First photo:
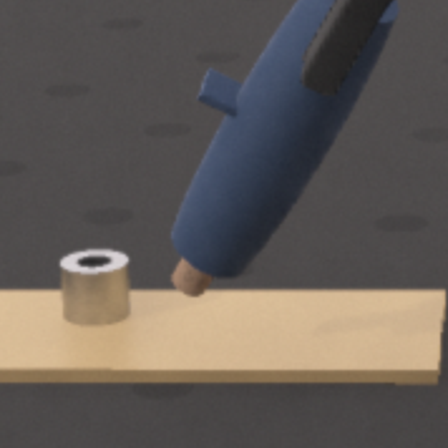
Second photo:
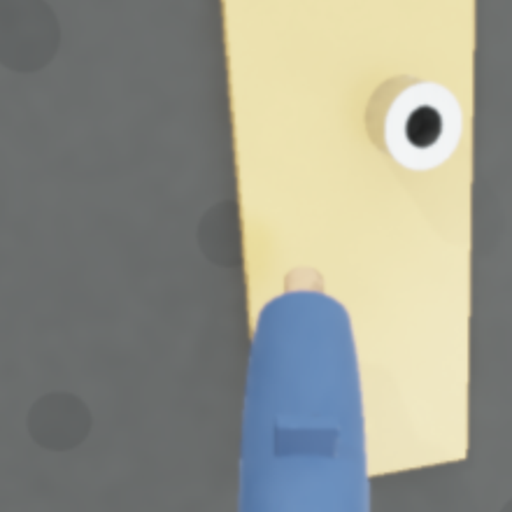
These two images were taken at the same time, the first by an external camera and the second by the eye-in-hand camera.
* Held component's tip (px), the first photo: [188, 284]
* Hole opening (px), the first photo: [94, 261]
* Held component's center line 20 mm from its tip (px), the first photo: [245, 187]
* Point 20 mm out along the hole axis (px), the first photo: [88, 137]
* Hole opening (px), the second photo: [423, 127]
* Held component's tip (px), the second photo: [303, 280]
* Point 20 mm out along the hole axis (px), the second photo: [487, 156]
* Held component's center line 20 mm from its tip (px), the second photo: [303, 400]
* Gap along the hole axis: 3 mm
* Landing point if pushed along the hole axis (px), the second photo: [298, 274]
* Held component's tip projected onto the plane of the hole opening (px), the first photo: [189, 302]
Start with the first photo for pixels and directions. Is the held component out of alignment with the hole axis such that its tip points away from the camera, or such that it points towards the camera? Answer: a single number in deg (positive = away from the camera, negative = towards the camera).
22
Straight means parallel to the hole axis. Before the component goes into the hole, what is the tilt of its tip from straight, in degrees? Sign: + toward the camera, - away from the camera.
-22°
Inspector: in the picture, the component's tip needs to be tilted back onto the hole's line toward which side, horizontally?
Right
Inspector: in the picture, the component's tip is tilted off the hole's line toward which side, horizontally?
Left
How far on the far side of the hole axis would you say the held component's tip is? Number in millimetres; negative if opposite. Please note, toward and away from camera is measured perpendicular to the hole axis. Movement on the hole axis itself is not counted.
-20
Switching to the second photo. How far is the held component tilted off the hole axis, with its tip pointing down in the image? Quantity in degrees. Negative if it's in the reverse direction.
-30
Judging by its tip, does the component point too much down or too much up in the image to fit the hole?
up
